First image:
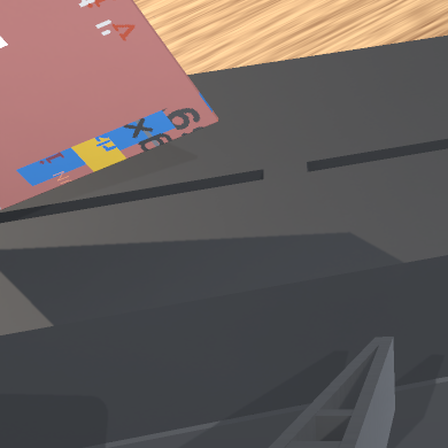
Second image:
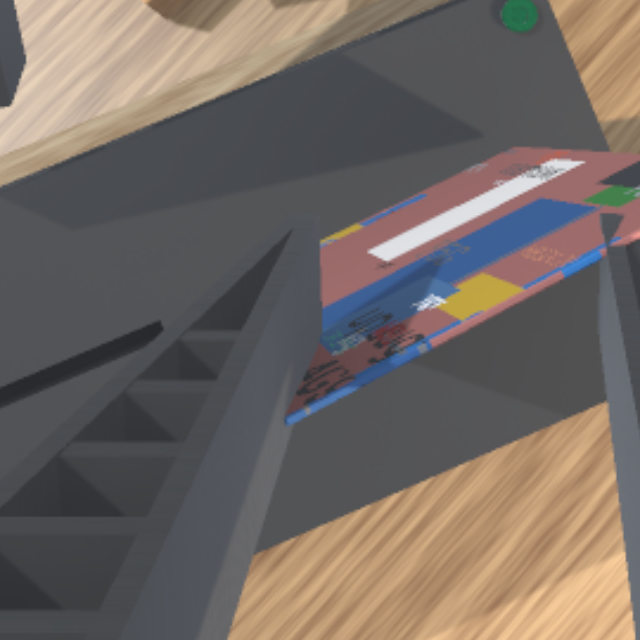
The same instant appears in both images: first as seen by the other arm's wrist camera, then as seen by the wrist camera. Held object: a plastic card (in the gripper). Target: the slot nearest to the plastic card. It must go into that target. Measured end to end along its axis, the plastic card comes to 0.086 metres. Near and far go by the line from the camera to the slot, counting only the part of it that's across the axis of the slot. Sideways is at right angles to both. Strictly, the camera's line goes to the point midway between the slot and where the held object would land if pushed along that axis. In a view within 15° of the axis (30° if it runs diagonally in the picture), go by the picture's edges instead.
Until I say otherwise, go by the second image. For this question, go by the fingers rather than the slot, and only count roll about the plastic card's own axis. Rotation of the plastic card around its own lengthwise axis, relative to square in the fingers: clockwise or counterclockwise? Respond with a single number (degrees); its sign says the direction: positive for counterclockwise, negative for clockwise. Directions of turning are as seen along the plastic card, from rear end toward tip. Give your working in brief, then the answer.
Across its tip, its midline runs from [215, 295] to [507, 152]
Square in the fingers, that would run from [201, 225] to [520, 217]
So it's rolled about 25° counterclockwise
Answer: 25
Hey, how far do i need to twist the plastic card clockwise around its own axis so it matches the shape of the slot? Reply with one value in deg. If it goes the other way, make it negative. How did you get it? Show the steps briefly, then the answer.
Across its tip, its midline runs from [215, 295] to [507, 152]
Matched to the slot, that would run from [214, 292] to [508, 155]
So it's rolled about 1° counterclockwise
Answer: 1
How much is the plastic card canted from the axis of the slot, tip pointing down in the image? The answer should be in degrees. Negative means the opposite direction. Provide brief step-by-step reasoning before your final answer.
Tip at [366, 221]
50 mm back along its center line: [447, 250]
If it were straight, that would be at [348, 290]
The difference has a component of 35.7 px up in the image
At about 8.22 px/mm, that's 35.7 / 8.22 = 4.3 mm
Its rear end leans asin(4.3 / 50) = 5° that way, so its tip points down in the image
Answer: 5
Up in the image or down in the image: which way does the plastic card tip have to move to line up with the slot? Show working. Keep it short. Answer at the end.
Tip at [366, 221], slot at [371, 240]
Gap along the axis ≈ 10.7 mm
Pushed straight in, it lands at [369, 210]
Its miss has a component of 30.4 px up in the image
Scale that way ≈ 5.99 px/mm
Offset = 30.4 / 5.99 = 5.1 mm
Answer: Down
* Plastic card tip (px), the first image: [86, 174]
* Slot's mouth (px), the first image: [120, 197]
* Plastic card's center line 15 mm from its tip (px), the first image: [30, 114]
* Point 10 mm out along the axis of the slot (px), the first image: [100, 159]
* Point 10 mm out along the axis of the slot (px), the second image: [368, 252]
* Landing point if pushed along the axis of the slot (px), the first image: [108, 215]
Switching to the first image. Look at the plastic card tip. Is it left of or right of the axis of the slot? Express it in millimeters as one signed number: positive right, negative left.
-3.4
